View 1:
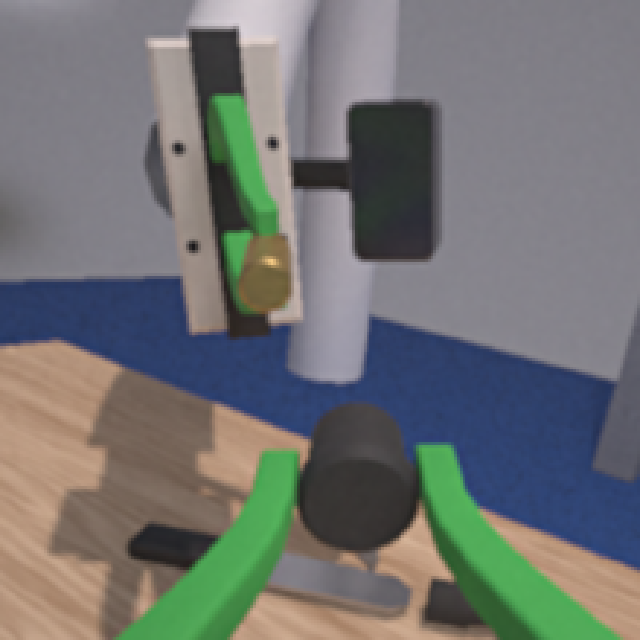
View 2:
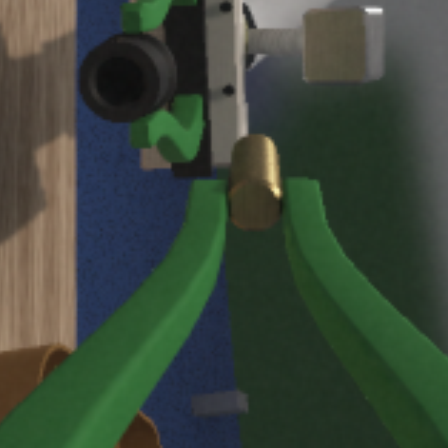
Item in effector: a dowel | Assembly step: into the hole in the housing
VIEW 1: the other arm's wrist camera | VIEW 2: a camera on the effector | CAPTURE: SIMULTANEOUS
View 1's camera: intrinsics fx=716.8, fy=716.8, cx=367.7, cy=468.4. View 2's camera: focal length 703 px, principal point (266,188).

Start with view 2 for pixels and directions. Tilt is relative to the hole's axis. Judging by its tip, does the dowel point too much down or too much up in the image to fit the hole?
up

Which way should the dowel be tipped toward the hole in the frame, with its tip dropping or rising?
dropping

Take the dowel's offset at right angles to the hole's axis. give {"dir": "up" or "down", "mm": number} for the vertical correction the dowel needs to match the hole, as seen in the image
{"dir": "up", "mm": 16}

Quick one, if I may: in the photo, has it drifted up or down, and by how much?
Down, 16 mm

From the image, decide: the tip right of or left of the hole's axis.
Right

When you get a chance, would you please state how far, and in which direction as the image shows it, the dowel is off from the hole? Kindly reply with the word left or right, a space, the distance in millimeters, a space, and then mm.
right 31 mm

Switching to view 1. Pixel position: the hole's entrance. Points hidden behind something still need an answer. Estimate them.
(356,445)

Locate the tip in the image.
(265,286)

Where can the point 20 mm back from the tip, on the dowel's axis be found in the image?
(267,265)

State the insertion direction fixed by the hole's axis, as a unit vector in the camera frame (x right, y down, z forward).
[0.03, 0.46, -0.89]

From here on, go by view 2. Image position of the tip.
(254,154)

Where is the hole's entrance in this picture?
(118,82)

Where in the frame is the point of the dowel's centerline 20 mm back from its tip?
(254,182)

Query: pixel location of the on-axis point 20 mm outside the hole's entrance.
(99,92)

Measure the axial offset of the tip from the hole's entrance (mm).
7

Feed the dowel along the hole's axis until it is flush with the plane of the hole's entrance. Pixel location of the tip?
(254,149)

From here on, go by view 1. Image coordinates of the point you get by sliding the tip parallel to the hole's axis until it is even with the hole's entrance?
(261,295)

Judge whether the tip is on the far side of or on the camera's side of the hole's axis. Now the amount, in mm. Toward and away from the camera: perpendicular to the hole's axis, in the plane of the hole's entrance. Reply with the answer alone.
27 mm to the camera's side

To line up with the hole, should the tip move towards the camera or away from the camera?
Away
